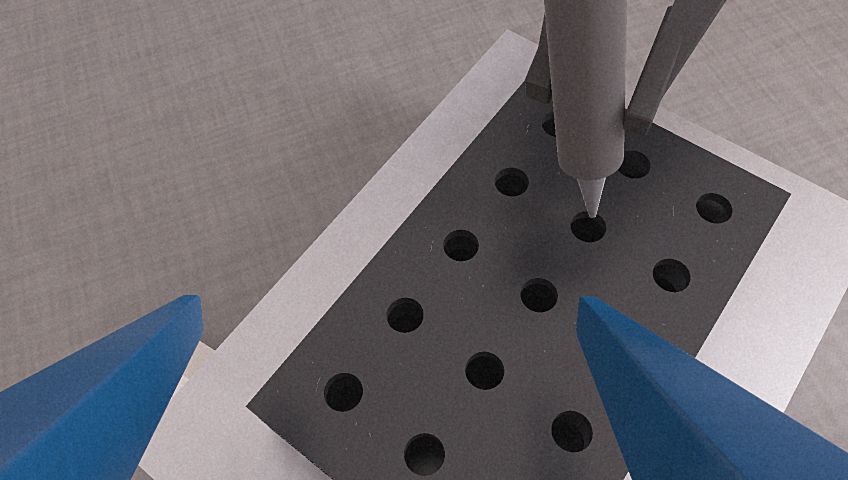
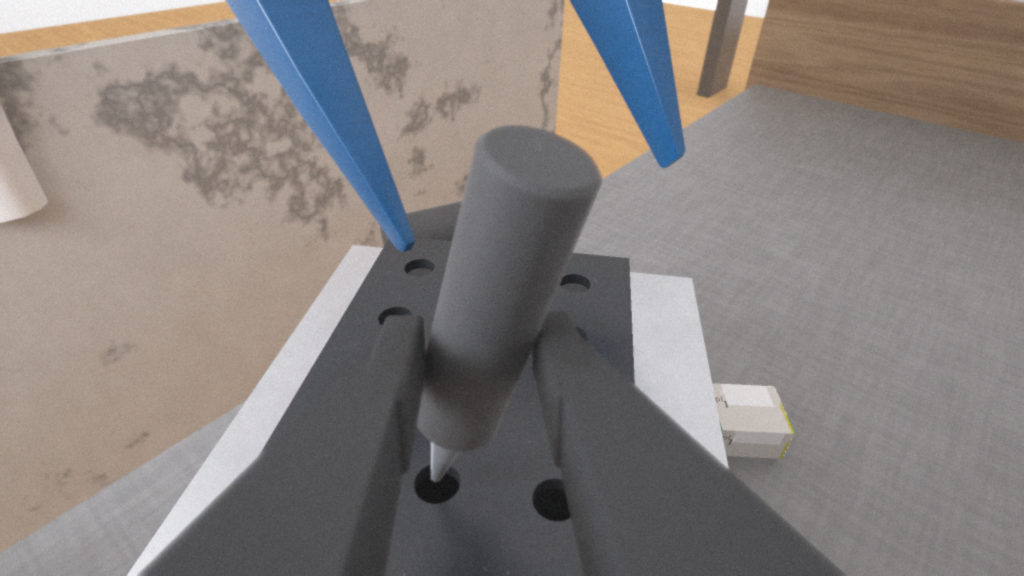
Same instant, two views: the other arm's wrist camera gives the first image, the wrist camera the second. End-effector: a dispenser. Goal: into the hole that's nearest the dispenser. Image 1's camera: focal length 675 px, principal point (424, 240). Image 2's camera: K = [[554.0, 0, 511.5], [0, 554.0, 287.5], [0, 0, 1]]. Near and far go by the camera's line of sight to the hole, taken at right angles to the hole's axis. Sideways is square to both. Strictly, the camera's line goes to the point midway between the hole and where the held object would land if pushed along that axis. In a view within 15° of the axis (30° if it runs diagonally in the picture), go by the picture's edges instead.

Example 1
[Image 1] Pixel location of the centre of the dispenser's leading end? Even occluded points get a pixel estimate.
(592, 215)
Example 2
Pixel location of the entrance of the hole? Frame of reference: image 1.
(588, 226)
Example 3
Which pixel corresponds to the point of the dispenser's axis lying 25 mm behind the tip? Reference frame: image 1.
(590, 164)
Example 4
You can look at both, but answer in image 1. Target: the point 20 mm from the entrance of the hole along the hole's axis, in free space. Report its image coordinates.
(599, 196)
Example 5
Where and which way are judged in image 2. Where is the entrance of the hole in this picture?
(437, 482)
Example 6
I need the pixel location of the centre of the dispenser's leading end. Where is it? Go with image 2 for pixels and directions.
(435, 477)
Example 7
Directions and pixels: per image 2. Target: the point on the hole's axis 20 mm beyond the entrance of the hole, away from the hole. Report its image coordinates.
(431, 434)
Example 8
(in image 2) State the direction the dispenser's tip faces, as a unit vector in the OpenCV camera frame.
[-0.25, 0.73, 0.64]
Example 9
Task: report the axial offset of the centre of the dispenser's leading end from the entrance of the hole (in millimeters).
4.9
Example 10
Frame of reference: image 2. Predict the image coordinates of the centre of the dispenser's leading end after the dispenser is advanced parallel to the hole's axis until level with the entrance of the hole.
(437, 488)
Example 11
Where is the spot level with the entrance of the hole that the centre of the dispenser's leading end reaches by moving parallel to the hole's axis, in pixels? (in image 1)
(589, 222)
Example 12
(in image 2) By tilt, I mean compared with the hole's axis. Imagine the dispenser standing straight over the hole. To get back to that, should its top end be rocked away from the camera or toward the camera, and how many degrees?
Away from the camera, 7 degrees.
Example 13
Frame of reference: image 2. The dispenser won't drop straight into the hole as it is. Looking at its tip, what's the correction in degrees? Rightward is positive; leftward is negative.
+13°
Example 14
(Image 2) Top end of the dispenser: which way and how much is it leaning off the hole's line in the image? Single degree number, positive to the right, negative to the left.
13°
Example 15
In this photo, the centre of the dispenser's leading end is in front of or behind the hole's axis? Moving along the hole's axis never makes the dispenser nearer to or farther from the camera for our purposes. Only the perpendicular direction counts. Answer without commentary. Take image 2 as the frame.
in front
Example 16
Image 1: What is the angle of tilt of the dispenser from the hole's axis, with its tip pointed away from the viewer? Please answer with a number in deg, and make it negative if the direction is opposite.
-5
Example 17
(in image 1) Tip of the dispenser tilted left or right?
Right
